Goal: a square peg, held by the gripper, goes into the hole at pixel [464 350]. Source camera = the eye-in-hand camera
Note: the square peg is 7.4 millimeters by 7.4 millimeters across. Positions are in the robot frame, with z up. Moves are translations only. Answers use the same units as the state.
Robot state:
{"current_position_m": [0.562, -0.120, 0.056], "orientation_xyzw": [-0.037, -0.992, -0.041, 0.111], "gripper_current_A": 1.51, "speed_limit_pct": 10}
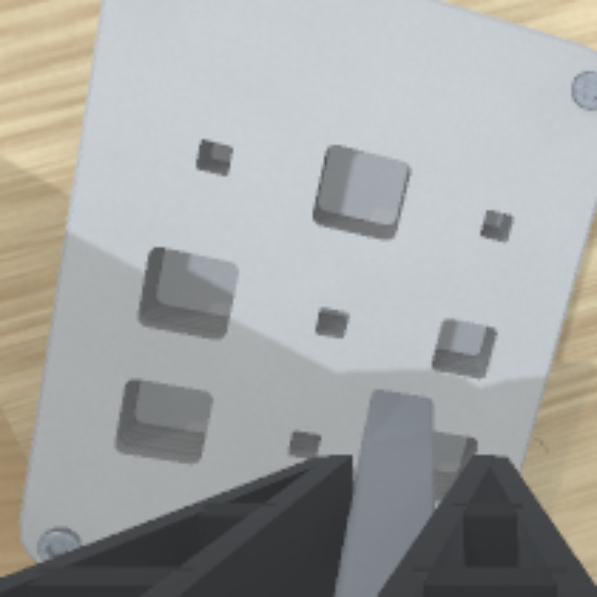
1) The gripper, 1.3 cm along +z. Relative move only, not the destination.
[0.000, 0.000, 0.013]
